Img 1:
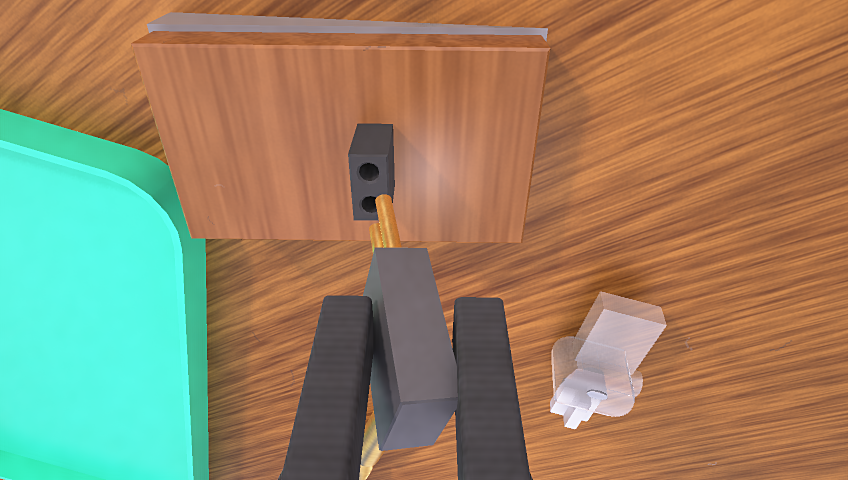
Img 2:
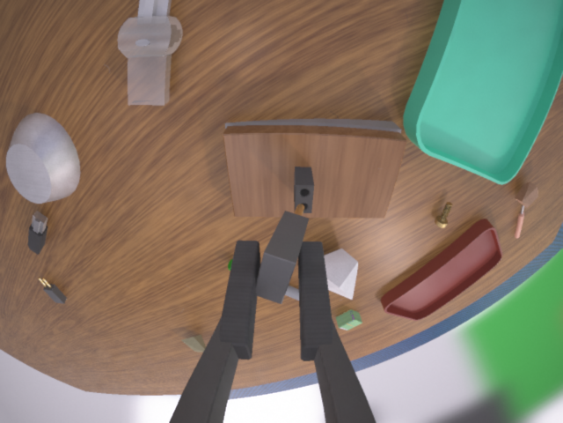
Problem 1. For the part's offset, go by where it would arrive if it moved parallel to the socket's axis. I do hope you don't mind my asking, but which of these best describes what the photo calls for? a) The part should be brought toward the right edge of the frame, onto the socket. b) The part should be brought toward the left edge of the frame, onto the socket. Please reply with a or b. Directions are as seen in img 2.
a
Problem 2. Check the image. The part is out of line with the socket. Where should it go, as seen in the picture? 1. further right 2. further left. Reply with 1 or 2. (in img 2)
1
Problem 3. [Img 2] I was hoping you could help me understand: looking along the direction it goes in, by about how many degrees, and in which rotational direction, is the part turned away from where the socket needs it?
12° clockwise
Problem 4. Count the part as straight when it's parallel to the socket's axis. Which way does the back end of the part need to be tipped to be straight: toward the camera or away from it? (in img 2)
The back end needs to be tipped away from the camera.
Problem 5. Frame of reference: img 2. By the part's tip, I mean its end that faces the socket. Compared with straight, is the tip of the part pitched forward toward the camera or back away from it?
The tip is pitched back away from the camera.
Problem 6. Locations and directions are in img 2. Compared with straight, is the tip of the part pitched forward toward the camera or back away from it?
The tip is pitched back away from the camera.
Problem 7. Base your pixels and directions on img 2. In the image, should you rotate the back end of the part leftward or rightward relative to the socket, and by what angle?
Rightward, 10°
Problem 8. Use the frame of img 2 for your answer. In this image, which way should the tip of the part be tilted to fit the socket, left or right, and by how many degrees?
Left, 10 degrees
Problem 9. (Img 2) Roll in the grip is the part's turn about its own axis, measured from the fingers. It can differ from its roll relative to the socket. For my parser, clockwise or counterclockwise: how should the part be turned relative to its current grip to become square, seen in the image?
counterclockwise
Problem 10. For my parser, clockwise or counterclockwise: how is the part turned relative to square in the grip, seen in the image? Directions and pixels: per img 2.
clockwise
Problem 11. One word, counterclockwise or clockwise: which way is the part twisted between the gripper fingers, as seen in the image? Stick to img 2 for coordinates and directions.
clockwise
